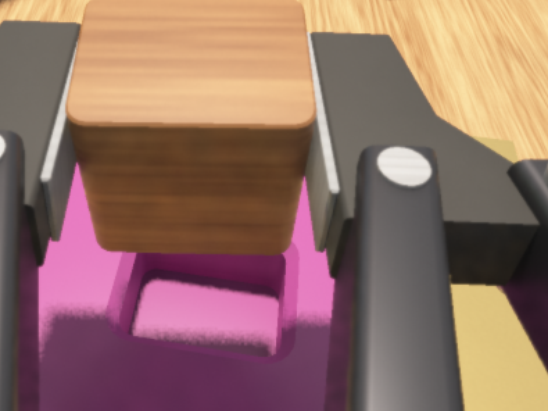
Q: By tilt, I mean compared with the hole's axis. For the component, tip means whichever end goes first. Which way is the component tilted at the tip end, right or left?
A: Right
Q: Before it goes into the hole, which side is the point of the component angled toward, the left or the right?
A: It's angled toward the right.
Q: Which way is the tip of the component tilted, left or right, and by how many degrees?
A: Right, 2 degrees
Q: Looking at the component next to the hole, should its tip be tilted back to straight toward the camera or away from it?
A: Its tip should be tilted back toward the camera.
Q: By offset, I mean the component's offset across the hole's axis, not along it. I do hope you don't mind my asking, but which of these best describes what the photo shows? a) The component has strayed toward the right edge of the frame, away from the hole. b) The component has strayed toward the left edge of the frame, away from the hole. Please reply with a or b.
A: b
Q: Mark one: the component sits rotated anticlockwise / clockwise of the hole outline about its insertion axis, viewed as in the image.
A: anticlockwise
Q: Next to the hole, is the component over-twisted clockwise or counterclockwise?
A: counterclockwise
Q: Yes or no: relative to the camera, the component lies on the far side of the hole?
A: No
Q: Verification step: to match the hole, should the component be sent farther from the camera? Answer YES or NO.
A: YES
